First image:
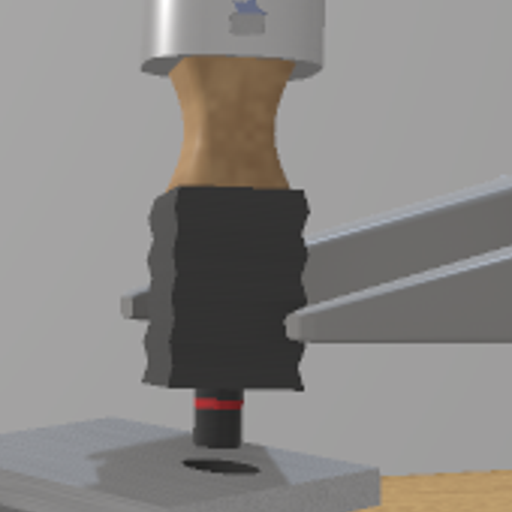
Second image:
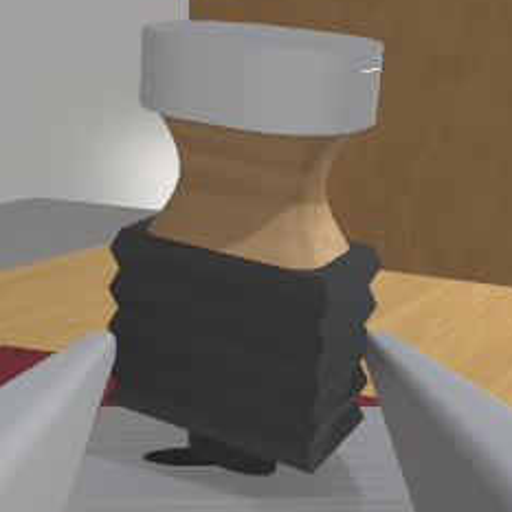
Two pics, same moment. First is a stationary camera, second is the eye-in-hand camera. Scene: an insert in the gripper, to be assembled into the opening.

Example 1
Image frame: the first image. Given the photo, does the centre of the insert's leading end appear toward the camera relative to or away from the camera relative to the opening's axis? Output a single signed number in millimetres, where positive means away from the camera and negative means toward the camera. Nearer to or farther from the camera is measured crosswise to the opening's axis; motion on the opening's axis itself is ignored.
+8.1
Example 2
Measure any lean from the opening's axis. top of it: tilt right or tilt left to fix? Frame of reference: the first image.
left
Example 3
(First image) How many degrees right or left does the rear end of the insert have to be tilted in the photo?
4° left.
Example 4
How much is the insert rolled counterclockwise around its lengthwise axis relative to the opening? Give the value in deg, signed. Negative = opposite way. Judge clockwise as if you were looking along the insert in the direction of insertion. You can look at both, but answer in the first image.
-29
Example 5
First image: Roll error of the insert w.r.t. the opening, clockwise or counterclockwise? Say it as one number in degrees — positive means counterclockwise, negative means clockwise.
-29
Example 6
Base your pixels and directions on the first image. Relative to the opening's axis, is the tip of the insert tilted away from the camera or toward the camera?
Toward
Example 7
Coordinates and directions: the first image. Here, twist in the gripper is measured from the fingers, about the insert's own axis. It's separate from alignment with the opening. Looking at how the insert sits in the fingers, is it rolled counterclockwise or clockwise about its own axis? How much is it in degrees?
Clockwise, 29 degrees
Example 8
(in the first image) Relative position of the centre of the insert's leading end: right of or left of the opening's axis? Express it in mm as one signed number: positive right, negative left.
-0.5
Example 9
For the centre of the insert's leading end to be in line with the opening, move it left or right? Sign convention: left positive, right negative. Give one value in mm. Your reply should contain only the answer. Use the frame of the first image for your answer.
-0.5
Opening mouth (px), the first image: [220, 466]
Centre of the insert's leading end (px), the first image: [217, 446]
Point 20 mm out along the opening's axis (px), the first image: [217, 337]
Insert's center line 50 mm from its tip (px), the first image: [228, 132]
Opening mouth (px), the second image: [192, 456]
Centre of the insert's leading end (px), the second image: [231, 458]
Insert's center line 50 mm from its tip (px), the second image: [251, 176]
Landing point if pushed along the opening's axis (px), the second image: [231, 467]
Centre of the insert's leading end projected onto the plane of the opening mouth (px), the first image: [217, 457]
